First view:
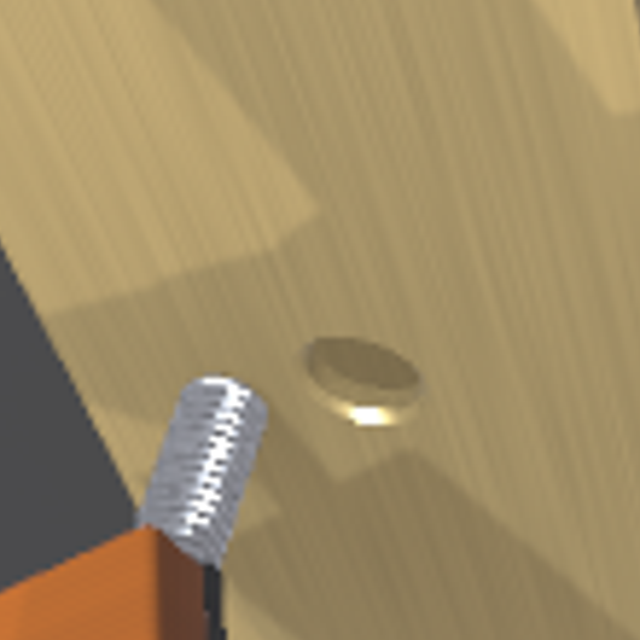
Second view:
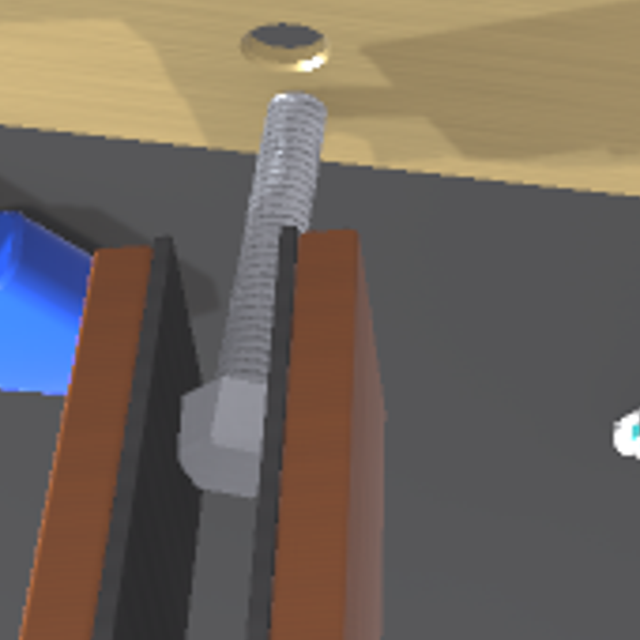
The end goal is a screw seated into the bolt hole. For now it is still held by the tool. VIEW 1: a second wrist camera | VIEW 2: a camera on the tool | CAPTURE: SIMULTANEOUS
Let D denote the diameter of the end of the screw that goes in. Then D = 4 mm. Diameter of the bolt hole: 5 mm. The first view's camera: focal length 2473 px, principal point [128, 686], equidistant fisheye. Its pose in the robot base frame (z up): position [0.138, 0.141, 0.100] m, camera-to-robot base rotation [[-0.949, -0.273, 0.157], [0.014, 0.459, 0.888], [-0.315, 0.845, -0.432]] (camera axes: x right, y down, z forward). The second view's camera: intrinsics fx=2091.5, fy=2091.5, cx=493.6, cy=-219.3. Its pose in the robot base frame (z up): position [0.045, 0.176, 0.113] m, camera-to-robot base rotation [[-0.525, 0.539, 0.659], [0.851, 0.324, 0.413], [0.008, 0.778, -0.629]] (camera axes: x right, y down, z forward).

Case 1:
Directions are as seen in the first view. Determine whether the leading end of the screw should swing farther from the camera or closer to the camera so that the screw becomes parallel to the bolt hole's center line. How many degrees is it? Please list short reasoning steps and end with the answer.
If it were straight, the screw would be seen about 58° from end-on
It's seen about 49° from end-on
Its rear end leans 58 - 49 = 9° closer to the camera, so its leading end points farther from the camera
Answer: 9 degrees closer
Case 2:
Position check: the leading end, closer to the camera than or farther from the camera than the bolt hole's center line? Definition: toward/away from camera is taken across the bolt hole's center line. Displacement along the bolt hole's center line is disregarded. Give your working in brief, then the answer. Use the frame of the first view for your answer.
The first view: leading end at [224, 405], bolt hole at [361, 381]
The second view: leading end at [298, 108], bolt hole at [285, 48]
Let g be the gap along the axis, d the offset away from the first view's camera, and s the offset to the right in the first view
s ≈ -5.0 mm
In the first view it looks 2.9 mm out along the axis: 0.83 g + 0.56 d + 0.02 s = 2.9
In the second view it looks 1.1 mm across the axis (right is positive): 0.83 d + 0.56 s = 1.1
Solving: g = 0.4 mm, d = 4.7 mm
Answer: Farther
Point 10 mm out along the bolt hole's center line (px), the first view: [292, 582]
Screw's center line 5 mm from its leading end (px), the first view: [195, 492]
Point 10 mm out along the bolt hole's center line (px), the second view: [276, 190]
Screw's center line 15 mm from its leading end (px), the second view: [262, 309]
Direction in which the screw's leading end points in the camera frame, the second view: [0.08, -0.70, 0.71]
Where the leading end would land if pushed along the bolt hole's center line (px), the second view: [298, 103]
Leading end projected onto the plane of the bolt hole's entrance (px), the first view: [227, 398]
